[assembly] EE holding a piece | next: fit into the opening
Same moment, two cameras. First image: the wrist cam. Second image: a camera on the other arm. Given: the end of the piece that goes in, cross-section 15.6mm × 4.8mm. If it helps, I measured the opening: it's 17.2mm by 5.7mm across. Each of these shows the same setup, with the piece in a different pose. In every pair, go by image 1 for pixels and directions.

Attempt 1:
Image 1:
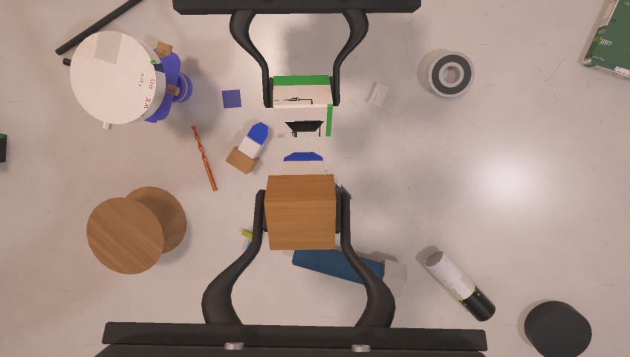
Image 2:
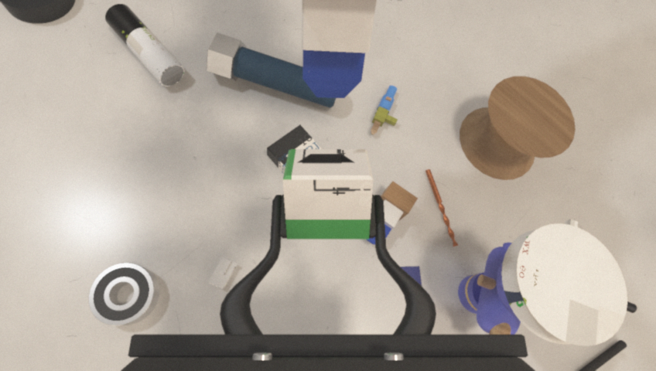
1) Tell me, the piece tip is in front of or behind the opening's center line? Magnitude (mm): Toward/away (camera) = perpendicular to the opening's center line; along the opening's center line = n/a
In front, 4.0 mm

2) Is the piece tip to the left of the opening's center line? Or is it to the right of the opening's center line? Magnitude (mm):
Left, 1.1 mm

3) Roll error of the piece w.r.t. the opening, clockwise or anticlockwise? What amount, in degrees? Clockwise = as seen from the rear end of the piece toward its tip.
Anticlockwise, 1°
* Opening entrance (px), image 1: (304, 126)
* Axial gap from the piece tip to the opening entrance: 21.7 mm

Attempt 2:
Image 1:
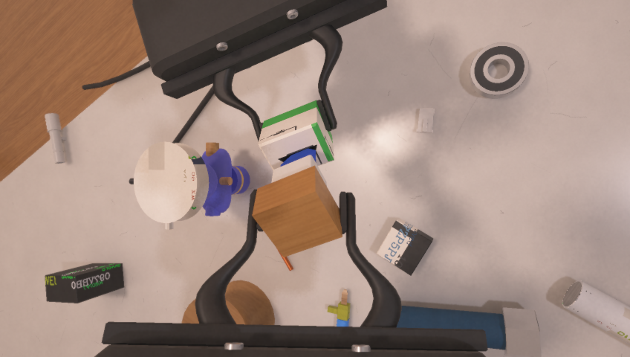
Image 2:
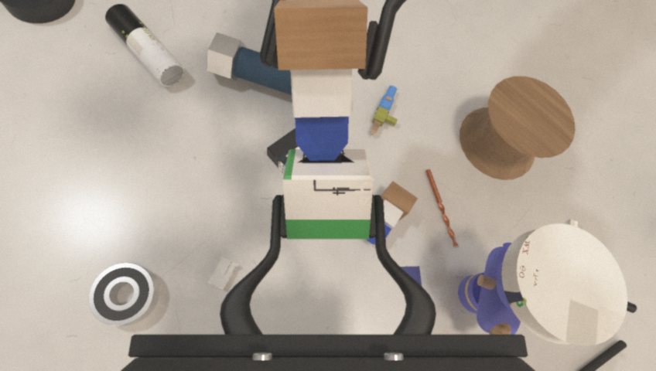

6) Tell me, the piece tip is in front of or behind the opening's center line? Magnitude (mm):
In front, 2.3 mm

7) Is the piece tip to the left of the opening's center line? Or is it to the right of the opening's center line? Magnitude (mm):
Right, 0.2 mm

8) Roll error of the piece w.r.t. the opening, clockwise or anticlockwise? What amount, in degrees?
Anticlockwise, 3°
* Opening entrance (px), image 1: (300, 157)
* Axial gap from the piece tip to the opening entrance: 0.8 mm

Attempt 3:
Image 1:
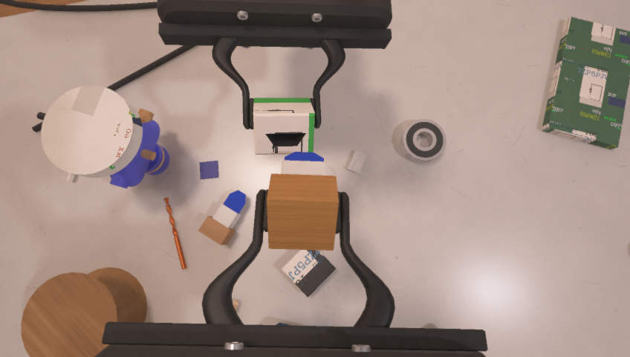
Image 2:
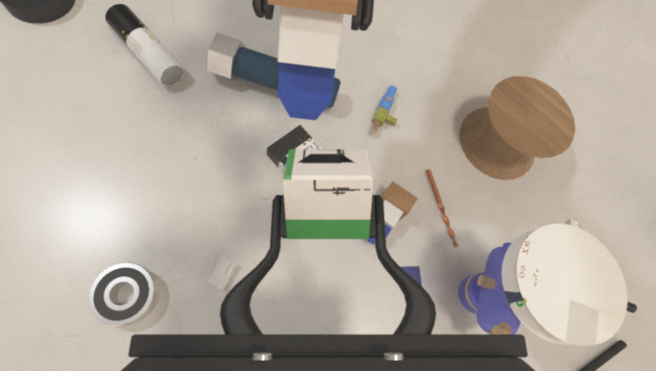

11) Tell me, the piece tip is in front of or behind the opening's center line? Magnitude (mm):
Behind, 2.2 mm

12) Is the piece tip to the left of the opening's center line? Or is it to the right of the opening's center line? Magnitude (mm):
Right, 6.6 mm

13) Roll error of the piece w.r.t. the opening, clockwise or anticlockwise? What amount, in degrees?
0°
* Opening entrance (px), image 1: (285, 140)
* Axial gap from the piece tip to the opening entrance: 13.2 mm

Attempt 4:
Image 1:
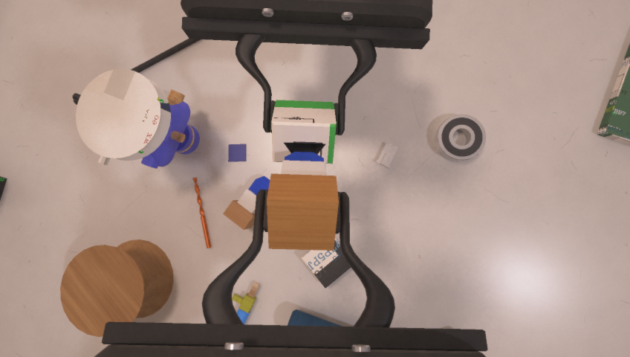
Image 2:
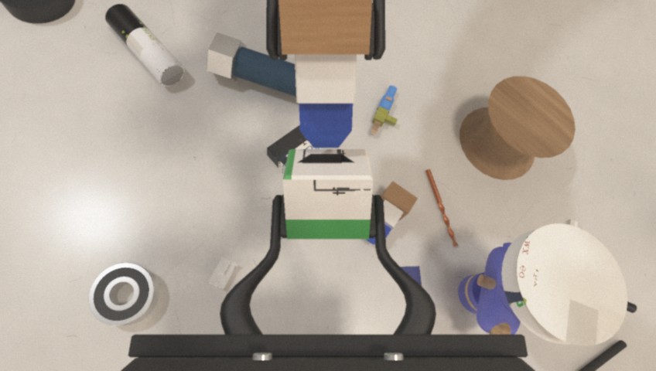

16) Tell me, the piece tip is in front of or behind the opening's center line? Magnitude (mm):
0.0 mm

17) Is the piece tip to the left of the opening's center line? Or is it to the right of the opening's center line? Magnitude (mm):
0.0 mm

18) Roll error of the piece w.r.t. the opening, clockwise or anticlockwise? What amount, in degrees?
0°
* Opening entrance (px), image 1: (304, 149)
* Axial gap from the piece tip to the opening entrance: 4.1 mm
